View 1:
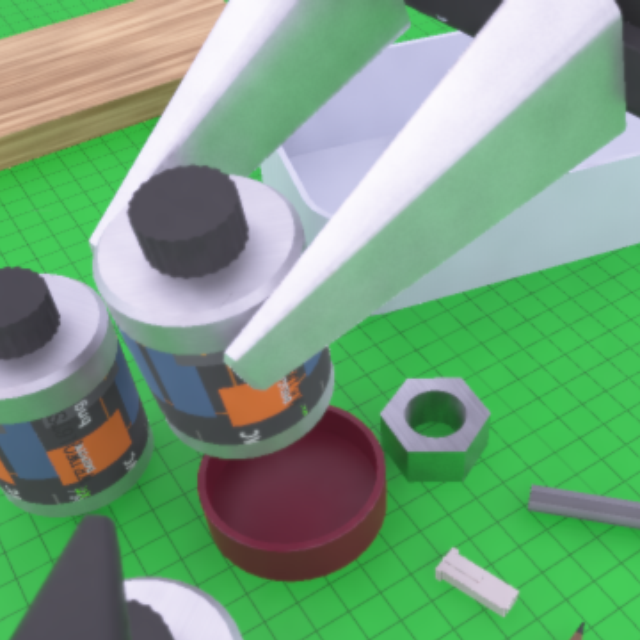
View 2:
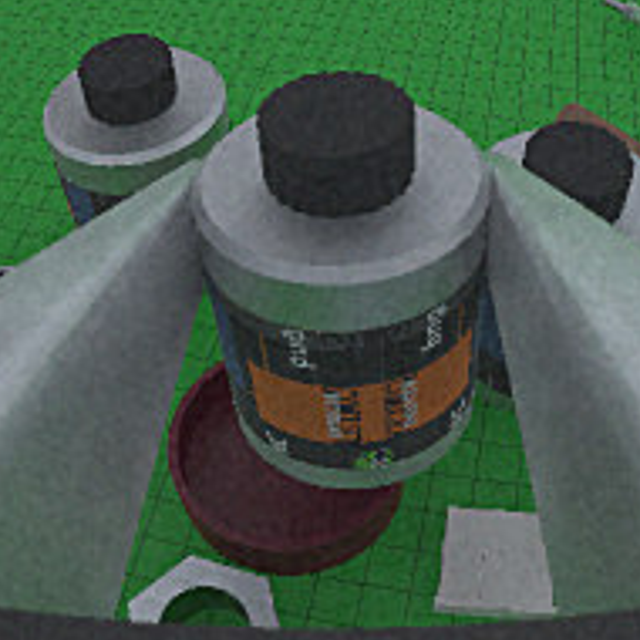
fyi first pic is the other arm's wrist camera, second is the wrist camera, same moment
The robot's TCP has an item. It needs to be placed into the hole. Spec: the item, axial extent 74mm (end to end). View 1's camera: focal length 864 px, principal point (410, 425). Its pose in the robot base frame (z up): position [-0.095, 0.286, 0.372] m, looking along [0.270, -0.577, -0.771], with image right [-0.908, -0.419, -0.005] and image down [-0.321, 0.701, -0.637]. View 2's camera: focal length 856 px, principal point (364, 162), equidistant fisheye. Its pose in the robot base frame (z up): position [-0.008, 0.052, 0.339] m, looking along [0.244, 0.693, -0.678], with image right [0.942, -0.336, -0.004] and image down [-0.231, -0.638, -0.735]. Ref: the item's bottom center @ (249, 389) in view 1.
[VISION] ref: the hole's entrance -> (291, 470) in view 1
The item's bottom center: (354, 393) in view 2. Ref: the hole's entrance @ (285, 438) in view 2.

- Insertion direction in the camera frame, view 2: [0.00, 0.73, 0.68]
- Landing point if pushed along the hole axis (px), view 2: (356, 444)
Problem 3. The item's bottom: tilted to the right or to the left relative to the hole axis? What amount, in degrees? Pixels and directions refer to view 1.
4 degrees right
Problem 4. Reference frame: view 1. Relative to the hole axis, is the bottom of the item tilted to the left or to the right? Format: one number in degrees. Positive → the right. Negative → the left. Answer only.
4
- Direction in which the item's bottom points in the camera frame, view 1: [0.06, 0.56, 0.83]
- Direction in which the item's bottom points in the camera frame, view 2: [0.04, 0.80, 0.60]
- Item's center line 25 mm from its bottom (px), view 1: (230, 336)
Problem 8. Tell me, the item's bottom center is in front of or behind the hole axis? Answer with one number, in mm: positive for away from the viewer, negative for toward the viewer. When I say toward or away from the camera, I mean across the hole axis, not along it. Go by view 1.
15.4
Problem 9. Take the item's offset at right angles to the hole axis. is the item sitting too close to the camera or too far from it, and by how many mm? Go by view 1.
too far from the camera, 15.4 mm
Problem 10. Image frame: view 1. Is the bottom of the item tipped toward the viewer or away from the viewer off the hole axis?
Away
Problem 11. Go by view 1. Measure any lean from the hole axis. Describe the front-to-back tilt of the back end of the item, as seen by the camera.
Leaning toward the camera
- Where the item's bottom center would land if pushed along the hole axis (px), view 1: (260, 438)
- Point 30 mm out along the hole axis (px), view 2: (275, 371)
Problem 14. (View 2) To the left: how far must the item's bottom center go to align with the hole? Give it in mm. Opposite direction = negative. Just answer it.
16.8
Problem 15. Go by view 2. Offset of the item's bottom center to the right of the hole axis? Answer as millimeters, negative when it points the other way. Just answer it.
16.8
